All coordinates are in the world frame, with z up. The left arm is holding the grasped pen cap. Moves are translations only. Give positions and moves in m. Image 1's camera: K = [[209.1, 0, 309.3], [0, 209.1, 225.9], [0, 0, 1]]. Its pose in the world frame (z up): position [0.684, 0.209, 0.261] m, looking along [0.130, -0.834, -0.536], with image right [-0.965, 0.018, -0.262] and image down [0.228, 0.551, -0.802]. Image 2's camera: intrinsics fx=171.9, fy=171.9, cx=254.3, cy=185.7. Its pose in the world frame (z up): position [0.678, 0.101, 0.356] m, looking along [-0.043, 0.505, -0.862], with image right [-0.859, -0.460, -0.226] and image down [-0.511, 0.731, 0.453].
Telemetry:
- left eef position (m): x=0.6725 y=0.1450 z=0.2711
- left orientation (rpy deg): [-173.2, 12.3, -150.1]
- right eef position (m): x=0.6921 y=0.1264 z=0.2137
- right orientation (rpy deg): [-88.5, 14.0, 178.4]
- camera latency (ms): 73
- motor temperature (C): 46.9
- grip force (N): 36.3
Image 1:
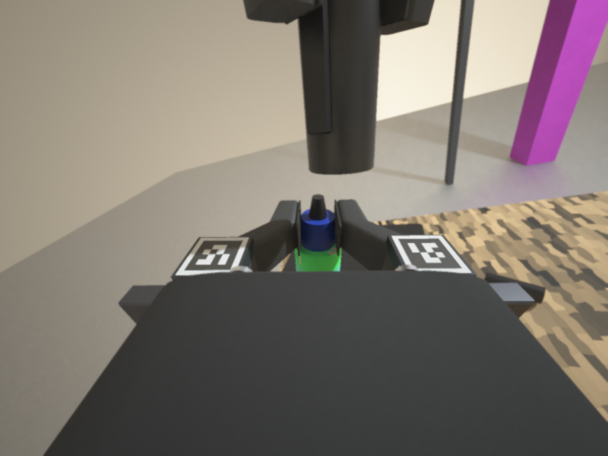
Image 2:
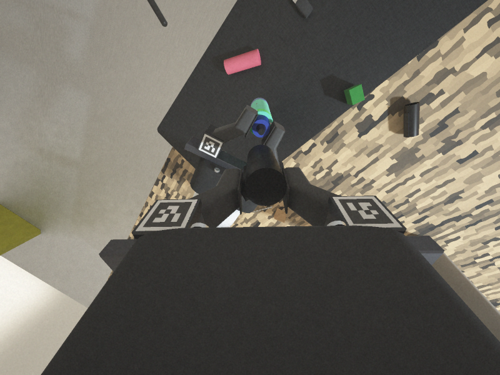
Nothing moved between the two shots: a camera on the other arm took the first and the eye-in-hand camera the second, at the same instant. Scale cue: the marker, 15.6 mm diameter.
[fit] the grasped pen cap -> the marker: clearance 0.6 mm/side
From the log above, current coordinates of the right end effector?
x=0.6921 y=0.1264 z=0.2137
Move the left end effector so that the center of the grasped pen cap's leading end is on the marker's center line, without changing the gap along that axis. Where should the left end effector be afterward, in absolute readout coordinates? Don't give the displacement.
x=0.6785 y=0.1323 z=0.2726
